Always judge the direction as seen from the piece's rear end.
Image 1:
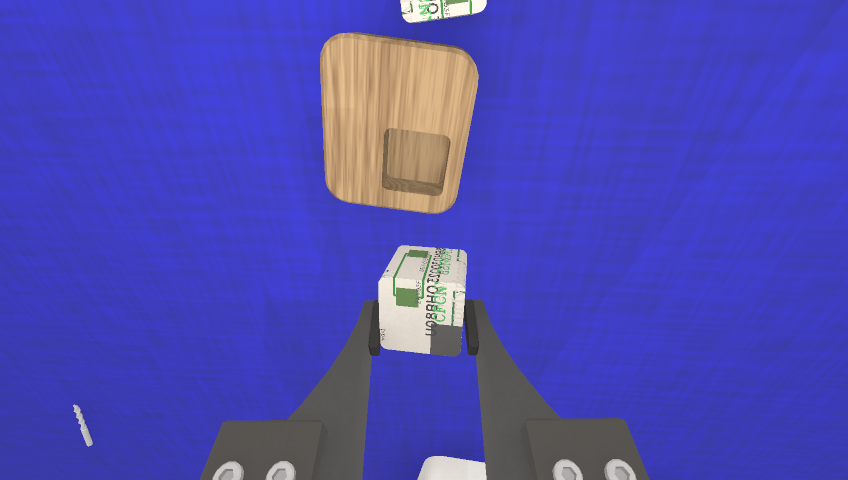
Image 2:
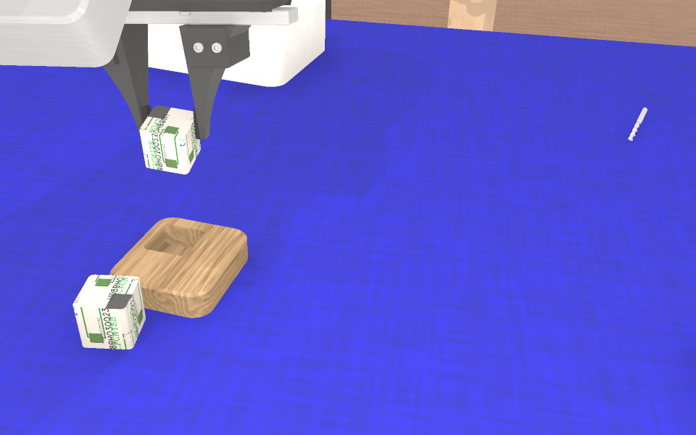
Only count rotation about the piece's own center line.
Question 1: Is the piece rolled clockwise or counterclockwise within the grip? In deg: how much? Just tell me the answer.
1.7 deg clockwise
